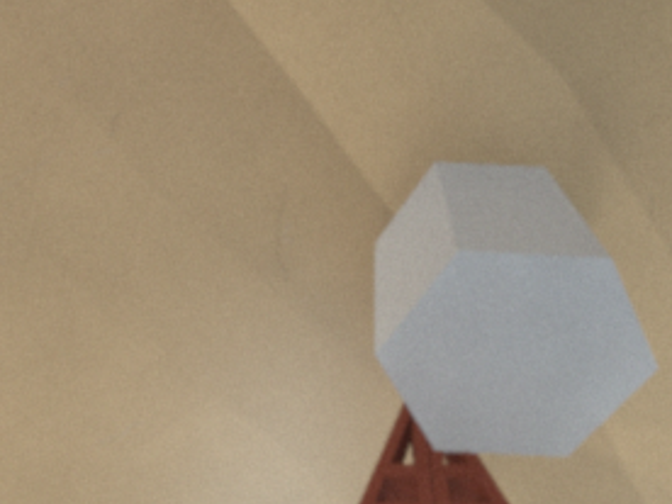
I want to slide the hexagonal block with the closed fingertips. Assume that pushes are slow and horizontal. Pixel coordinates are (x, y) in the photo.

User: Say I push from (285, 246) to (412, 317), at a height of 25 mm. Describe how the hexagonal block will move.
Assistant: It slides, and turns counterclockwise by about 15° (seen from above).
